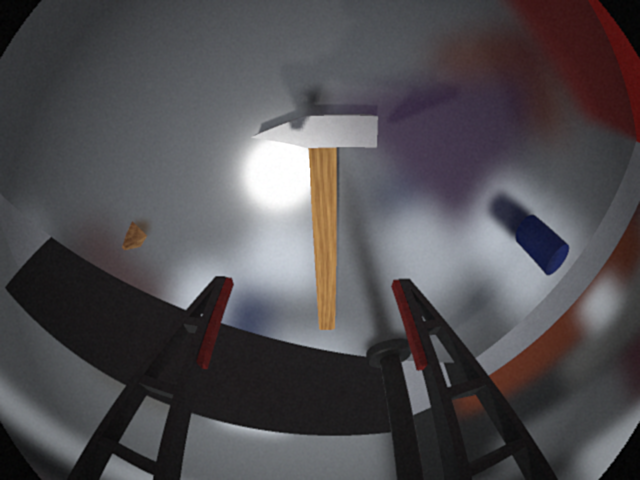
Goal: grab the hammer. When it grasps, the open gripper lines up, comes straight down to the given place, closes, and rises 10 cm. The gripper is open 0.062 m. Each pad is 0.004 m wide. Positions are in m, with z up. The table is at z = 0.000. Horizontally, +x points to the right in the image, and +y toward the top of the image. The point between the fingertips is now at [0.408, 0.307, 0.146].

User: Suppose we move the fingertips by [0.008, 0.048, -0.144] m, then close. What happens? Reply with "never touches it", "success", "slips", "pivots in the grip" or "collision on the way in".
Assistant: collision on the way in

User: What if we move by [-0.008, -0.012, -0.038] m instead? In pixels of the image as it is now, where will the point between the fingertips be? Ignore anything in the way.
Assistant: [298, 248]

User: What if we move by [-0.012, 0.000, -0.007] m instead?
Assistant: [283, 270]

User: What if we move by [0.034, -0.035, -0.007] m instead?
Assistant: [379, 318]

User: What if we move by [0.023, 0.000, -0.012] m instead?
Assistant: [367, 261]
